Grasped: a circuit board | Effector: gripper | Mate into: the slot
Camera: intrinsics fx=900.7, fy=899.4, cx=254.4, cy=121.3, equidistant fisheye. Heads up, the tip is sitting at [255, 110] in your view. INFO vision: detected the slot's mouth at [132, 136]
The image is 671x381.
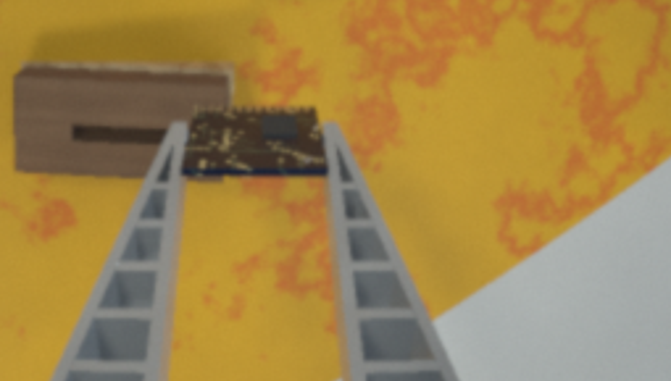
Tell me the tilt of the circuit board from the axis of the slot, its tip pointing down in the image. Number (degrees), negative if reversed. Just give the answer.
-2.6

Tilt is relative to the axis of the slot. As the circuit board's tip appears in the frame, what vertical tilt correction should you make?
Tip tilted down

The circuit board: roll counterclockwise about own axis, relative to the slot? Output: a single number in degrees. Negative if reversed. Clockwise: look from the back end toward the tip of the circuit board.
2.8

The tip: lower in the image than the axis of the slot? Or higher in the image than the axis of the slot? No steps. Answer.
Higher

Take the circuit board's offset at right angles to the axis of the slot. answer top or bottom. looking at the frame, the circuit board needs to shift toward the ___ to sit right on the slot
bottom

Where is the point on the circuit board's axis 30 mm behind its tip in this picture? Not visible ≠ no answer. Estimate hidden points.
[254, 156]

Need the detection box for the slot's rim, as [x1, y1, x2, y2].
[71, 125, 193, 146]

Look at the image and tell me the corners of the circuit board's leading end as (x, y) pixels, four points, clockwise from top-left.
[195, 106], [315, 106], [315, 113], [195, 113]

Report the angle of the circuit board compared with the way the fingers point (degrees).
16.6°

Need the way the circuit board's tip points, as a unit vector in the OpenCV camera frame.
[0.00, -0.29, 0.96]

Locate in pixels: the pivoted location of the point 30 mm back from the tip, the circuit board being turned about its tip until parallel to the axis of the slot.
[255, 149]

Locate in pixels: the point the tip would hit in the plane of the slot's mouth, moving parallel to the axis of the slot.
[255, 101]
